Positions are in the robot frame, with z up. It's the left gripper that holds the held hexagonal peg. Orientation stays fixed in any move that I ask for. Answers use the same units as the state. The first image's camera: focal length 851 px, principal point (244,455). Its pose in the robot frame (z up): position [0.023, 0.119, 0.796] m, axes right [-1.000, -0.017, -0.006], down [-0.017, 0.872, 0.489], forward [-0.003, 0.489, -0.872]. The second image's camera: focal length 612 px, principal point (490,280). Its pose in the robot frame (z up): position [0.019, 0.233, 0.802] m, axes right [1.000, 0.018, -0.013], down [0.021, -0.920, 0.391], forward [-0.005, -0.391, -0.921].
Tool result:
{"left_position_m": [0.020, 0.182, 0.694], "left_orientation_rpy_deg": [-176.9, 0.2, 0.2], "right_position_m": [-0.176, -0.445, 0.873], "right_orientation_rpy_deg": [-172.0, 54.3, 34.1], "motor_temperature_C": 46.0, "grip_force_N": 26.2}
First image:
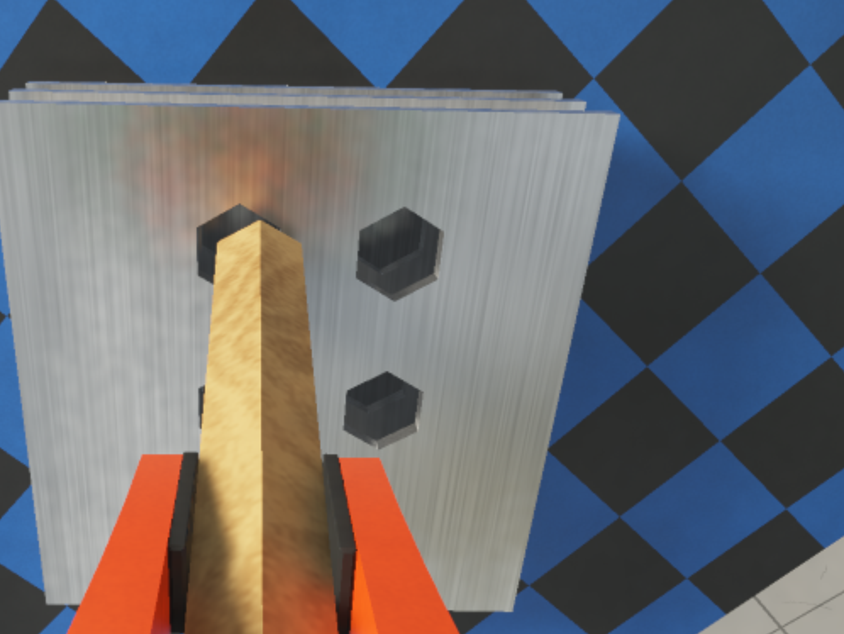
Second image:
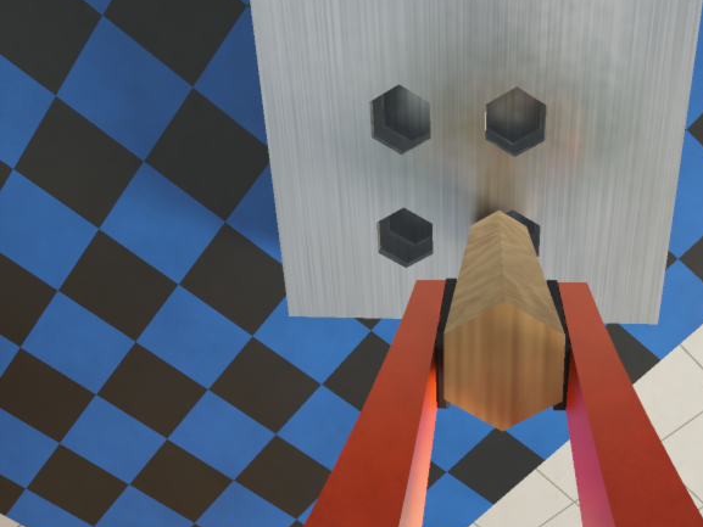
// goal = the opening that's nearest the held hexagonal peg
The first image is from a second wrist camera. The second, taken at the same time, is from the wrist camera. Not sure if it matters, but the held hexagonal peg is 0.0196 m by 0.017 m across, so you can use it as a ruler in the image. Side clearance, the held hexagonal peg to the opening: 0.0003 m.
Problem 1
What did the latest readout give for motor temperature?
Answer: 46.0 C
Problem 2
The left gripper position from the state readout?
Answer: [0.020, 0.182, 0.694]
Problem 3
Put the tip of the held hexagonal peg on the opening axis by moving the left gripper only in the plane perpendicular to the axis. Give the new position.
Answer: [0.024, 0.181, 0.694]
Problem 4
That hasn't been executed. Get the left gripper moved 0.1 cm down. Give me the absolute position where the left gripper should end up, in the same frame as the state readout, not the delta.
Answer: [0.020, 0.182, 0.693]
